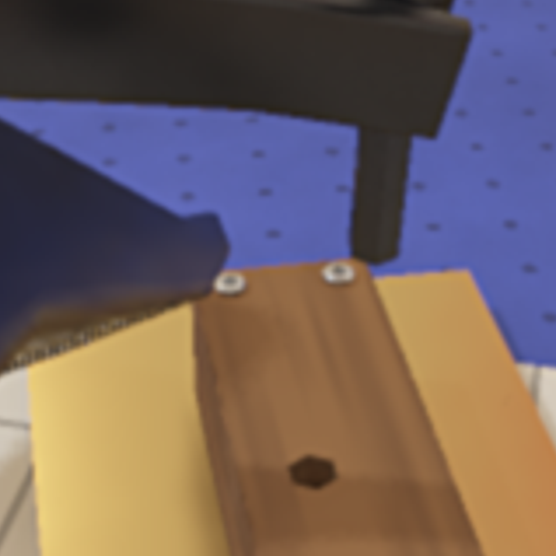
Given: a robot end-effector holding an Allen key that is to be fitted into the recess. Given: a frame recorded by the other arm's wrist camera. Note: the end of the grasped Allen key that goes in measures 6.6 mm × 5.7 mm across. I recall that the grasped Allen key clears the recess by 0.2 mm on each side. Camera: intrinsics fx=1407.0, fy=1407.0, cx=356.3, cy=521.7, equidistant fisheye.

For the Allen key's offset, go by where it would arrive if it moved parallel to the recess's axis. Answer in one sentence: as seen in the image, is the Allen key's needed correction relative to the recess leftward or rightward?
Its needed correction is leftward.
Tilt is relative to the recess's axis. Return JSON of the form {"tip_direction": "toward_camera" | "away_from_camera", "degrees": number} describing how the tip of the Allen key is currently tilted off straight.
{"tip_direction": "away_from_camera", "degrees": 5}
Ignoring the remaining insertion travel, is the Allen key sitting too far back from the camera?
Yes.
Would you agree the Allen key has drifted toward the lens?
No
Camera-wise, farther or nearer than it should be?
Farther
